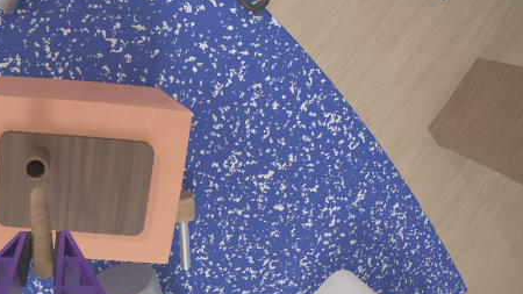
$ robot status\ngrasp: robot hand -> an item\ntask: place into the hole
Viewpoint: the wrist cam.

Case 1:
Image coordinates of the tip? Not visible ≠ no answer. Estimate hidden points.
(39, 194)

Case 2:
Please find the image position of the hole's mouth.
(35, 169)

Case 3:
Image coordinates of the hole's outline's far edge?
(33, 177)

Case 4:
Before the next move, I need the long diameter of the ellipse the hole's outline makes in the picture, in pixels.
19 px

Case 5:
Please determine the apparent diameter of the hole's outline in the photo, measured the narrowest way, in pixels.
18 px

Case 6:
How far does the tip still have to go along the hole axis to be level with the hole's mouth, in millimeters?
21.8 mm

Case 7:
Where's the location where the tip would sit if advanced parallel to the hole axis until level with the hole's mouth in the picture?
(42, 178)

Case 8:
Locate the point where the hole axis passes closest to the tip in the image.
(31, 183)

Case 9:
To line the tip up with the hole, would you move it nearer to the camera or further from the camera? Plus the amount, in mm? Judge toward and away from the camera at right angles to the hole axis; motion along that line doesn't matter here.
nearer, 3.8 mm

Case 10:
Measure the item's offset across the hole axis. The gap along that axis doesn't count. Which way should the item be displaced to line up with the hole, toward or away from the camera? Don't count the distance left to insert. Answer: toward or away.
toward

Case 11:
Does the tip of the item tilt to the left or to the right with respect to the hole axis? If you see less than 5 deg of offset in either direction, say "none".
left

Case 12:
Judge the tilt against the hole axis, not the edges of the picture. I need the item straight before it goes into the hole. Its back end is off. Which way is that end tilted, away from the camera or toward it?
Away from the camera.

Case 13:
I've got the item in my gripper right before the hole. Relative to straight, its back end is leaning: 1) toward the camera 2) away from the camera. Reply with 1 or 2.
2

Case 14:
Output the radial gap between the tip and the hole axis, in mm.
5.8 mm
